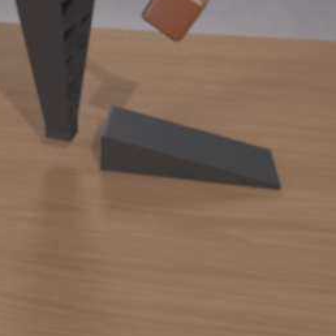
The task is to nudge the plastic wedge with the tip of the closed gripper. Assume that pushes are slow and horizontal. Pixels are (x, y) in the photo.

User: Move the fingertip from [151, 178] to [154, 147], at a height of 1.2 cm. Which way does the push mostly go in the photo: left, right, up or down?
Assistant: up

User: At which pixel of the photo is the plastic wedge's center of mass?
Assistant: [166, 148]

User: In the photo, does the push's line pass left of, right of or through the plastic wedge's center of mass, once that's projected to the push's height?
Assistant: Left of it

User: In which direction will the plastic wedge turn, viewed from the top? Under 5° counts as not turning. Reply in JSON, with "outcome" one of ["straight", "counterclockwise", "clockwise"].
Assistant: {"outcome": "clockwise"}
